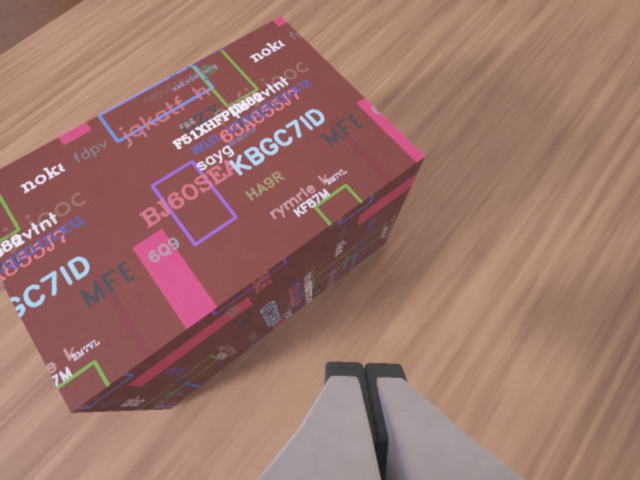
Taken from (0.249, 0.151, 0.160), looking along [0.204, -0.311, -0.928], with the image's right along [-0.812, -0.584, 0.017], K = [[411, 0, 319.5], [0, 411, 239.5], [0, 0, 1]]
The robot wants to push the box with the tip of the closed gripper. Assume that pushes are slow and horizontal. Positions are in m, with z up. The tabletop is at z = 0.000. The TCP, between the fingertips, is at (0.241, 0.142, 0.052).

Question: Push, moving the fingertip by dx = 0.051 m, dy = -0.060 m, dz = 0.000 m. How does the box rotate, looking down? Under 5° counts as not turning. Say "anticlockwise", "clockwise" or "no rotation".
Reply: anticlockwise

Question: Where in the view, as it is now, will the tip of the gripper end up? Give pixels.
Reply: (333, 129)

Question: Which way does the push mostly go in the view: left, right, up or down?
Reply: up

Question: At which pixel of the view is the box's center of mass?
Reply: (222, 224)

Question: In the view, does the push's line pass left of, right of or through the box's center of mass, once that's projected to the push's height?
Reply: Right of it

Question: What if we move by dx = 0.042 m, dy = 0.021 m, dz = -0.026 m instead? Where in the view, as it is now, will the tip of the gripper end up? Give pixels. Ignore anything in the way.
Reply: (202, 369)

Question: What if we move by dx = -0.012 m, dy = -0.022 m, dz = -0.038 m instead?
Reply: (414, 362)
